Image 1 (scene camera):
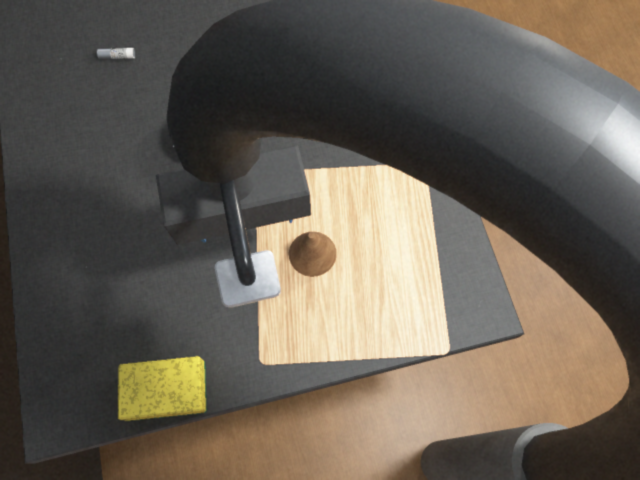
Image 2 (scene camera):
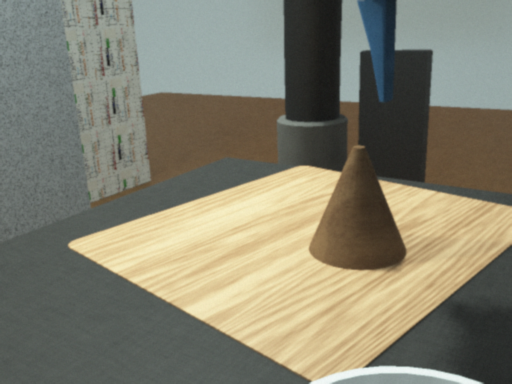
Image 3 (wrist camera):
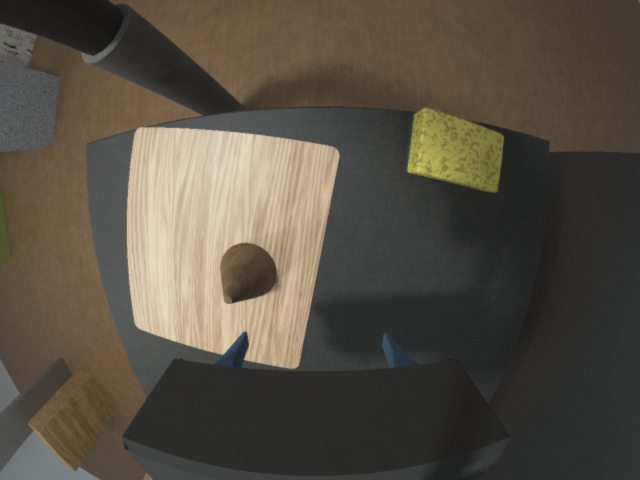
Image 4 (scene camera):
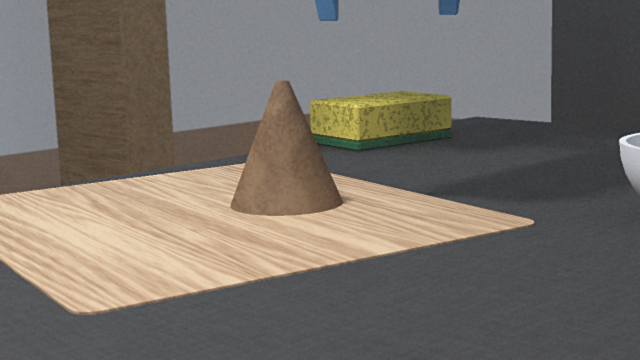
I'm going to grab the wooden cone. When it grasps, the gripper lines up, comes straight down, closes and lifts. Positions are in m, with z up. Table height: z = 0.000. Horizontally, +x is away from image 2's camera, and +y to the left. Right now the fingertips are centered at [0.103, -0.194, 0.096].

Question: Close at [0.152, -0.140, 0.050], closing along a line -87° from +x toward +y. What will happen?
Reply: It's held firmly, and lifts cleanly.
